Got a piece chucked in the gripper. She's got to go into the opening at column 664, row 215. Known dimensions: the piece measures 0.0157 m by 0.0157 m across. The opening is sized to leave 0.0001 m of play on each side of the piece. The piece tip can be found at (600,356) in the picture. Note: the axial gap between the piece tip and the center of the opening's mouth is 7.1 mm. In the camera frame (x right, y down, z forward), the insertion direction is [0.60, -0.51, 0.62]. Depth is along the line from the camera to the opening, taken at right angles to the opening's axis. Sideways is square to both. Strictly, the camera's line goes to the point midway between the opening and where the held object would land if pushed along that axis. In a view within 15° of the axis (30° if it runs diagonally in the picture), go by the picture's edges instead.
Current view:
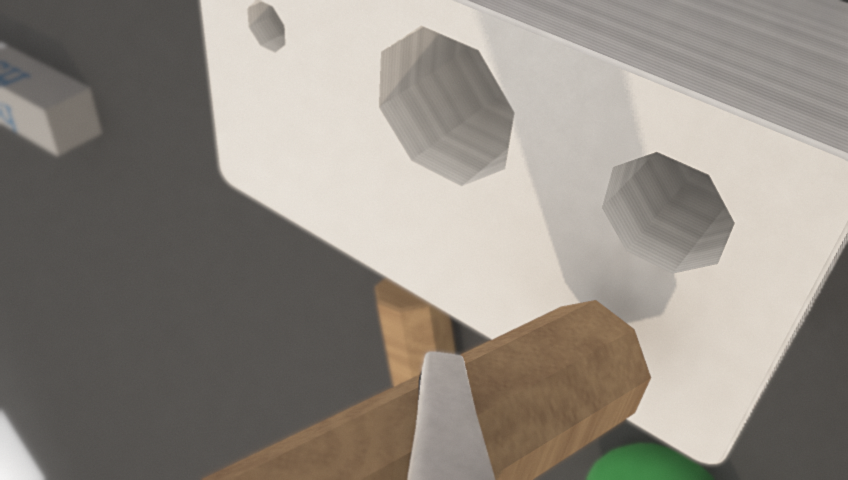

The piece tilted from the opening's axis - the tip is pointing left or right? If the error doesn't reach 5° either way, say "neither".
Right
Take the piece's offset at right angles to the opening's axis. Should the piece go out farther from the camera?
No
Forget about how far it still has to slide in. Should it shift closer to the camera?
Yes
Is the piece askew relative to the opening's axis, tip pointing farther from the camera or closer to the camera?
Farther
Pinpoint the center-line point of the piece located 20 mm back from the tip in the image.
(495,415)
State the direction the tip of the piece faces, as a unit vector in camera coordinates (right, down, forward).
[0.75, -0.27, 0.61]
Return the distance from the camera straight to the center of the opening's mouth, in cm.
10.8 cm
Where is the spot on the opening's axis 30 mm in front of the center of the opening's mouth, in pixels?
(538,360)
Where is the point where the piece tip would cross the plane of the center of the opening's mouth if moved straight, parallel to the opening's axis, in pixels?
(624,326)
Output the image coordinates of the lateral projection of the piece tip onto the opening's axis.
(639,244)
